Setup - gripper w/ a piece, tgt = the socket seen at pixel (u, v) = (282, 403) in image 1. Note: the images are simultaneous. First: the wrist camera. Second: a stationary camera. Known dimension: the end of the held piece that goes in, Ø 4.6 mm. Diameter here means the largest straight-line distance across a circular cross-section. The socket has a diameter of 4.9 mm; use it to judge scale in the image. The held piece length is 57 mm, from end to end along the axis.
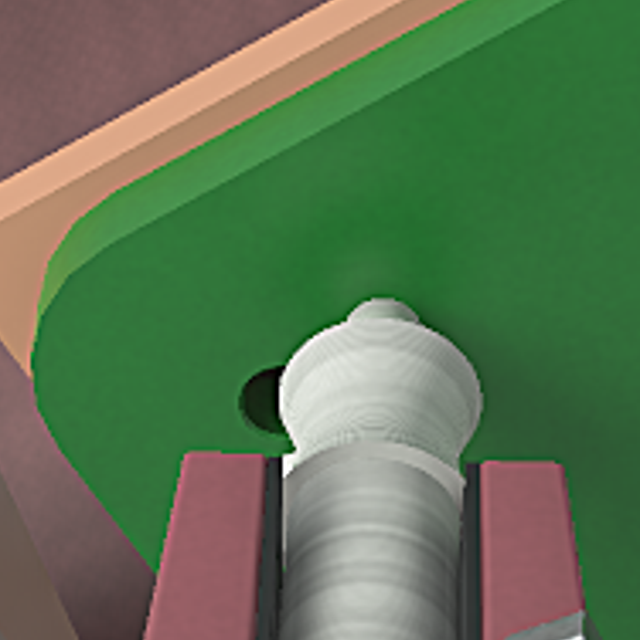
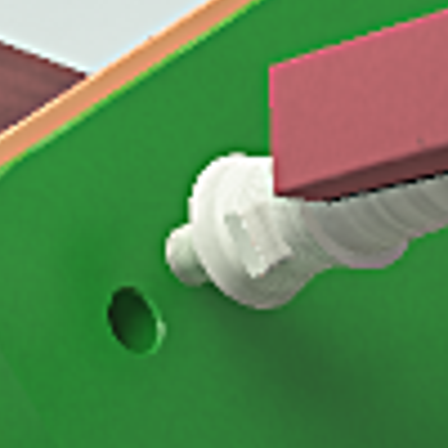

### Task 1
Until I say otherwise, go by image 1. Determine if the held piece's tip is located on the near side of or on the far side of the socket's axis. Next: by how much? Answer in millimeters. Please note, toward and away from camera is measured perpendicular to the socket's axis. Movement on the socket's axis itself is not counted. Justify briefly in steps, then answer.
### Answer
Image 1: leading end at (383, 328), socket at (282, 403)
Image 2: leading end at (188, 256), socket at (135, 321)
Let g be the gap along the axis, d the offset away from image 1's camera, and s the offset to the right in image 1
s ≈ 6.4 mm
In image 1 it looks -4.5 mm out along the axis: 0.53 g + 0.85 d - 0.03 s = -4.5
In image 2 it looks 5.7 mm out along the axis: 0.72 g - 0.24 d + 0.65 s = 5.7
Solving: g = 0.4 mm, d = -5.3 mm
=> 5.3 mm to the near side
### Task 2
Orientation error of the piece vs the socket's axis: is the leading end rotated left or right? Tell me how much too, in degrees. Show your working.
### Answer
Leading end at (383, 328)
20 mm back along its center line: (373, 535)
If it were straight, that would be at (396, 512)
The difference has a component of 23.9 px left
At about 18.25 px/mm, that's 23.9 / 18.25 = 1.3 mm
Its rear end leans asin(1.3 / 20) = 4° that way, so its leading end points right
=> 4° right
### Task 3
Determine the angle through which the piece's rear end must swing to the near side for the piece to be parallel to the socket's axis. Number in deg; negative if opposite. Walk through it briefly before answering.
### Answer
If it were straight, the piece would be seen about 30° from end-on
It's seen about 35° from end-on
Its rear end leans 35 - 30 = 5° to the far side, so its leading end points to the near side
=> +5
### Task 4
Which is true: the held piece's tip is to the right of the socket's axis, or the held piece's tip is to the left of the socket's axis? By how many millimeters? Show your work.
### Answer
Leading end at (383, 328), socket at (282, 403)
Gap along the axis ≈ 0.5 mm
Pushed straight in, it lands at (383, 324)
Its miss has a component of 103.8 px right
Scale that way ≈ 16.35 px/mm
Offset = 103.8 / 16.35 = 6.3 mm
=> 6.3 mm right
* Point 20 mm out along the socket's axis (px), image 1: (285, 591)
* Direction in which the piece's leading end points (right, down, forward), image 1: [0.04, -0.63, 0.77]
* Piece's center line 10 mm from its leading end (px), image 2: (273, 222)
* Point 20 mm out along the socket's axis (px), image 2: (319, 234)
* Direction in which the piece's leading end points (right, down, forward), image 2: [-0.56, 0.25, 0.79]
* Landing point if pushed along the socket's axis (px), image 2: (184, 258)
